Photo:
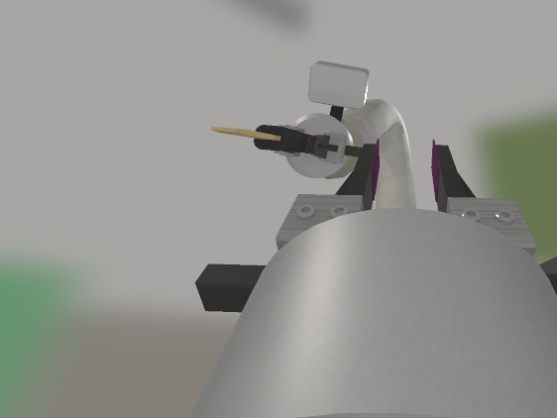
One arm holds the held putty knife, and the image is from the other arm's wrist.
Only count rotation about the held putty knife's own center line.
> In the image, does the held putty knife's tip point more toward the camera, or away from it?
Toward

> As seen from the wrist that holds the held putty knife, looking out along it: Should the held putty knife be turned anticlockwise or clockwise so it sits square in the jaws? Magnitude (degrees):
Anticlockwise, 4 degrees
